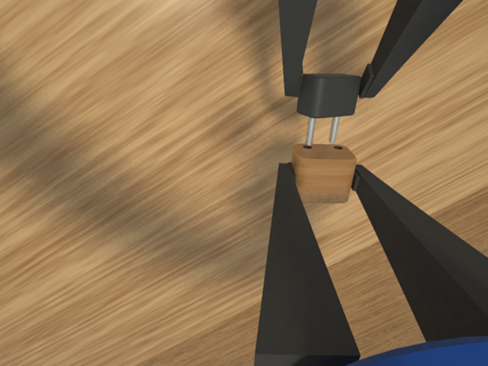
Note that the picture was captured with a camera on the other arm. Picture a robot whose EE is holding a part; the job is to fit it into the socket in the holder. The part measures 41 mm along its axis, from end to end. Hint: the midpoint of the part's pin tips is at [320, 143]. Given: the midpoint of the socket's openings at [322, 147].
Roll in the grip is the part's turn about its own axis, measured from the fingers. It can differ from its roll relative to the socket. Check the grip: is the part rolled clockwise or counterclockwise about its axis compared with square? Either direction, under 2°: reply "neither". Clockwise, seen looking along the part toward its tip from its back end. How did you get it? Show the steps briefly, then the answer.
Across its tip, its midline runs from [305, 145] to [334, 141]
Square in the fingers, that would run from [302, 142] to [338, 144]
So it's rolled about 29° counterclockwise
Answer: counterclockwise
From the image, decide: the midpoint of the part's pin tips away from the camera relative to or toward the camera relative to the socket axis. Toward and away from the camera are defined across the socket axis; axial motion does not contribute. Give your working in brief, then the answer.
Tip at [320, 143], socket at [322, 147]
Gap along the axis ≈ 0.5 mm
Pushed straight in, it lands at [320, 144]
Its miss has a component of 2.9 px away from the camera
Scale that way ≈ 0.52 px/mm
Offset = 2.9 / 0.52 = 5.6 mm
Answer: away
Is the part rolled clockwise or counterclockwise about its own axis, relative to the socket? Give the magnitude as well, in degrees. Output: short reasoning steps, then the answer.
Across its tip, its midline runs from [305, 145] to [334, 141]
Matched to the socket, that would run from [302, 142] to [338, 144]
So it's rolled about 27° counterclockwise
Answer: counterclockwise, 27°
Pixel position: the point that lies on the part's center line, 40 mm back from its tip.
[331, 76]
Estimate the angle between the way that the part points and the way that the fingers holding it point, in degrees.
39°
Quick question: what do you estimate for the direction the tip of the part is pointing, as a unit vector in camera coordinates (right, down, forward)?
[-0.04, 0.91, 0.42]
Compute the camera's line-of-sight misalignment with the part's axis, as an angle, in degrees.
74°
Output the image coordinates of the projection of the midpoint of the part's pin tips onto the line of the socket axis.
[322, 146]
